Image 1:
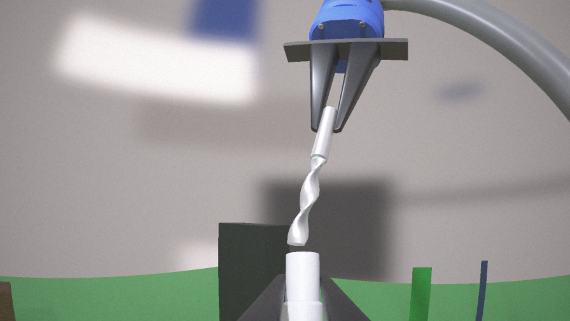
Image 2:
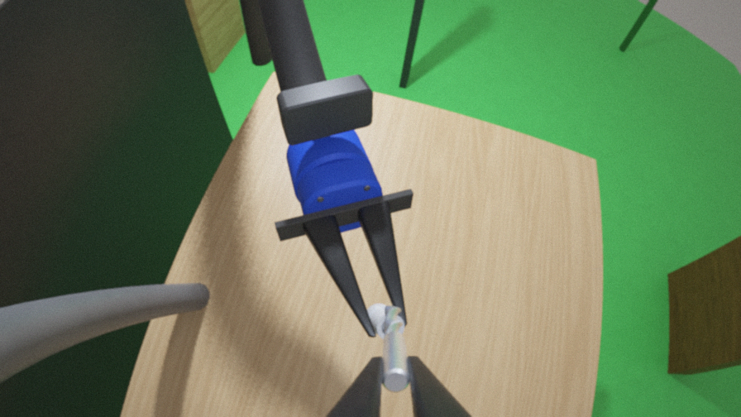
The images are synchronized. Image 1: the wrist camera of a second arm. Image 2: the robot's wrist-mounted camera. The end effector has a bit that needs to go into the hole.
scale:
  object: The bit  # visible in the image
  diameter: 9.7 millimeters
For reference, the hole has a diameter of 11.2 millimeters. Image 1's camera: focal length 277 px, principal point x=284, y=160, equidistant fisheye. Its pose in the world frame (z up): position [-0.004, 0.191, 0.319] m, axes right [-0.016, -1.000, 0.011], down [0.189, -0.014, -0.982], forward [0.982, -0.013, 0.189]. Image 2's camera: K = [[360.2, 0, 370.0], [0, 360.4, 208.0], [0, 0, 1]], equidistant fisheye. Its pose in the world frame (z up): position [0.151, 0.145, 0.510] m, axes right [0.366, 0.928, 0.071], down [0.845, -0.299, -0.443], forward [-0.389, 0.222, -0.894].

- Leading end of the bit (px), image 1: x=295, y=244
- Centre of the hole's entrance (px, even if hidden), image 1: x=302, y=255
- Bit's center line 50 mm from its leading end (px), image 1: x=318, y=159
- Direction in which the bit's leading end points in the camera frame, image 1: [-0.27, 0.79, -0.55]
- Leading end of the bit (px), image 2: x=392, y=309
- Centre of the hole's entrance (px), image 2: x=390, y=327
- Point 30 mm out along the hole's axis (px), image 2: x=404, y=338
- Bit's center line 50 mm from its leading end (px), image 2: x=394, y=341
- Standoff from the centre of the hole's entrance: 3.2 mm
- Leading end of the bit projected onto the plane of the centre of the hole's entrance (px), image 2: x=391, y=308
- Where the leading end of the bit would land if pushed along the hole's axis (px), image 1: x=295, y=250
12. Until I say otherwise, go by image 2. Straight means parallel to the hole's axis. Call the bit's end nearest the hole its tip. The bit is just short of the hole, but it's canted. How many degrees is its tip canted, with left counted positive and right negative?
-13°
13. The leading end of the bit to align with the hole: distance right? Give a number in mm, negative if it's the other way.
-0.4
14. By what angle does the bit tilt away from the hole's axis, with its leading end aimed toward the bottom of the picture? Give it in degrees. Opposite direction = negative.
-8
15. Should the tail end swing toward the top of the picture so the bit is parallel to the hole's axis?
Yes
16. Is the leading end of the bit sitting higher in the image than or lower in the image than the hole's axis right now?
Higher
